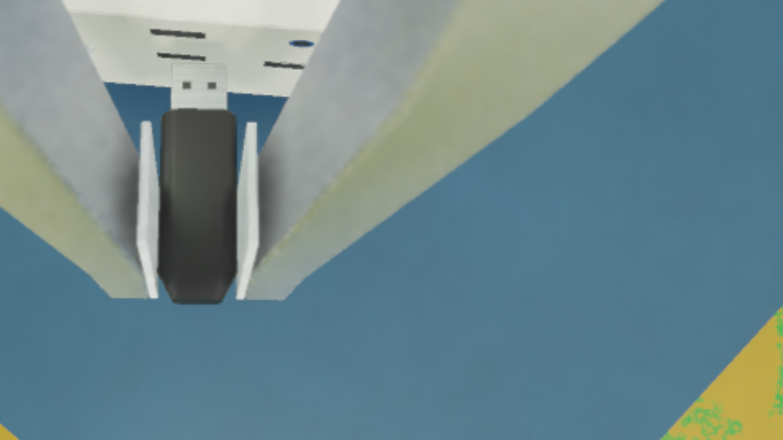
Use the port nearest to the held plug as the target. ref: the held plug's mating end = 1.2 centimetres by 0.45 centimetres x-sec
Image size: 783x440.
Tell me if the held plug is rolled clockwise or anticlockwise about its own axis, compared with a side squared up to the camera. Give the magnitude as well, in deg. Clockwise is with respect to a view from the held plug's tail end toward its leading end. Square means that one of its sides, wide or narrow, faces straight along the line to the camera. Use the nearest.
0°

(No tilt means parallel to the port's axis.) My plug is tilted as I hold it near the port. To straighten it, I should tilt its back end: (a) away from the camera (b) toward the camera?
a

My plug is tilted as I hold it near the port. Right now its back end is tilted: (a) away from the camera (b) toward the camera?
b

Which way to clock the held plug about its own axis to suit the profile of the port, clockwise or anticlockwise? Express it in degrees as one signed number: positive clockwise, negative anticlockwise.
0

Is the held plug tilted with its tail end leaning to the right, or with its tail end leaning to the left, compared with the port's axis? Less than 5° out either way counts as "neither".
neither

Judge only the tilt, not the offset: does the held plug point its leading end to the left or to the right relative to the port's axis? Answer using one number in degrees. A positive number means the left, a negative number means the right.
4

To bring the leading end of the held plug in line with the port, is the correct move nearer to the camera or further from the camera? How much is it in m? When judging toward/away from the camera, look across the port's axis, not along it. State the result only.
further, 0.002 m

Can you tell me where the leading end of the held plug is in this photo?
[199, 68]

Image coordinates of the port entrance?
[178, 33]

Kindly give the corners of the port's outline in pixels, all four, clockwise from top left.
[149, 28], [205, 32], [206, 39], [151, 34]

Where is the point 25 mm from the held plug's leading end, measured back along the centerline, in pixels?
[198, 172]

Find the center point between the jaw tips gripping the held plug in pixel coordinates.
[197, 249]

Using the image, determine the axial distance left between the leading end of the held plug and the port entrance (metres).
0.008 m

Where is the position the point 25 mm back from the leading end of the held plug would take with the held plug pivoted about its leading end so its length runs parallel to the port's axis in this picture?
[189, 181]

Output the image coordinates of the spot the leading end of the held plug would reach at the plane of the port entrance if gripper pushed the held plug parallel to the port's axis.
[202, 33]
